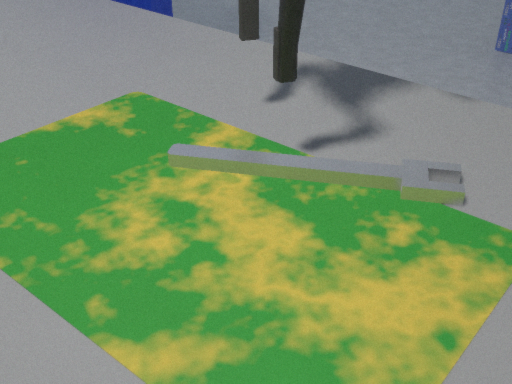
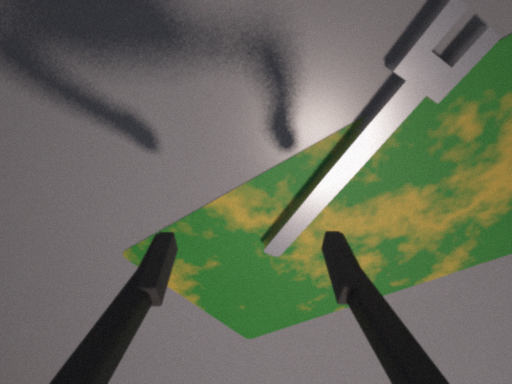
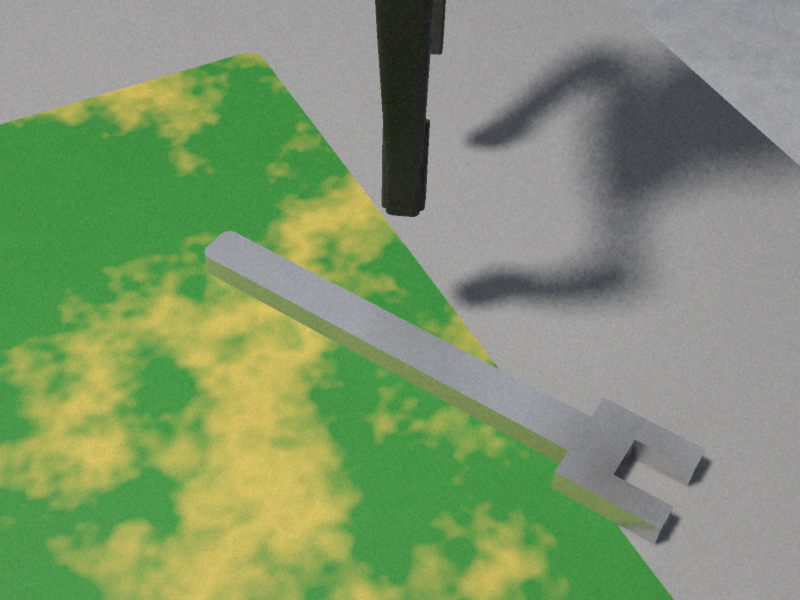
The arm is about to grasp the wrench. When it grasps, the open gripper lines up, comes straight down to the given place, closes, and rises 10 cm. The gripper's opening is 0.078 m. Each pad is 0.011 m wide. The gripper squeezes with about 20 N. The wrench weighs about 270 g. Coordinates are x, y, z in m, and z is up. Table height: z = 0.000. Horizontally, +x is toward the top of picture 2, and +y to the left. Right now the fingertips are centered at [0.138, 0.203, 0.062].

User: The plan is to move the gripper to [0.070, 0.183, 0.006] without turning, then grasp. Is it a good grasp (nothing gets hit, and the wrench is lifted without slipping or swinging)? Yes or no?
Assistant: No

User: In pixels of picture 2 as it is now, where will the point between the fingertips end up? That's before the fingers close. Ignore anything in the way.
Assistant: [274, 246]
